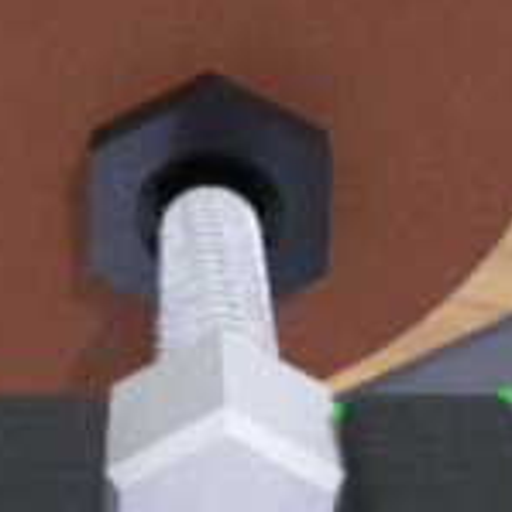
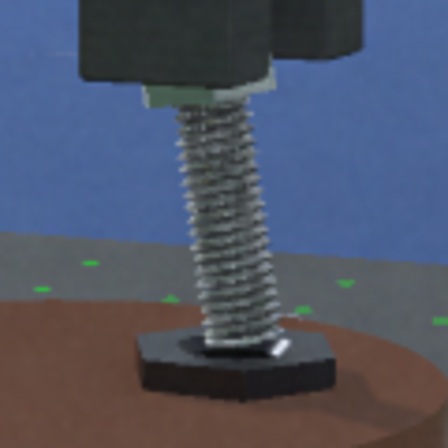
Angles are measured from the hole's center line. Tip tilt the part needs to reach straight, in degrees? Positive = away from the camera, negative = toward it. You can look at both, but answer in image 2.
+4°

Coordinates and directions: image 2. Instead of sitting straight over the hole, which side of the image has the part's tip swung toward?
Right

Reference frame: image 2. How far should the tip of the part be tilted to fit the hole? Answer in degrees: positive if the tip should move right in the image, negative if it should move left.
-9°

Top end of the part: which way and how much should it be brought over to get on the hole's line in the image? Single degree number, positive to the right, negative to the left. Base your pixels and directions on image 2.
9°

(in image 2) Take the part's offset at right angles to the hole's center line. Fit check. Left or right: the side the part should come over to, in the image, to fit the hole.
Left

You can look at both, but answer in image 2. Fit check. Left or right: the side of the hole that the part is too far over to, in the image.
Right
